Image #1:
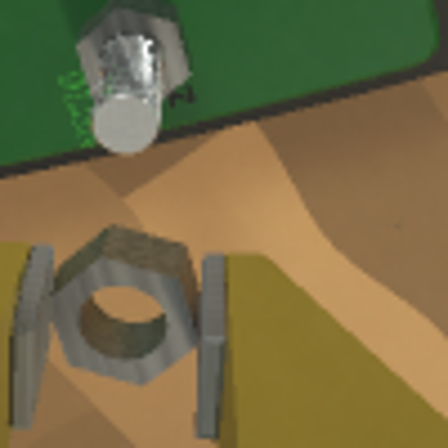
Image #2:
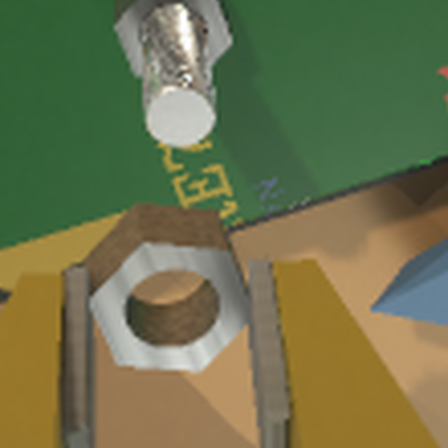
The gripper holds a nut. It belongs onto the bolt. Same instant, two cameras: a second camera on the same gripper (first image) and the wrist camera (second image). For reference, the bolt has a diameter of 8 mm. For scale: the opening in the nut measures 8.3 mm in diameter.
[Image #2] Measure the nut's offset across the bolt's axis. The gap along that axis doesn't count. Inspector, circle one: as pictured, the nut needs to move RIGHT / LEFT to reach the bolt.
Right
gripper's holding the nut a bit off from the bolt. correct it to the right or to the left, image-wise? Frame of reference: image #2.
to the right
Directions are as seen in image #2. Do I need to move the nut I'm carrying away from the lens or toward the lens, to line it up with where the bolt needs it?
I need to move it away from the lens.
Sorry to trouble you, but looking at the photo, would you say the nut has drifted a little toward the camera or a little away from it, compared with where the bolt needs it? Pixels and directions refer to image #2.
toward
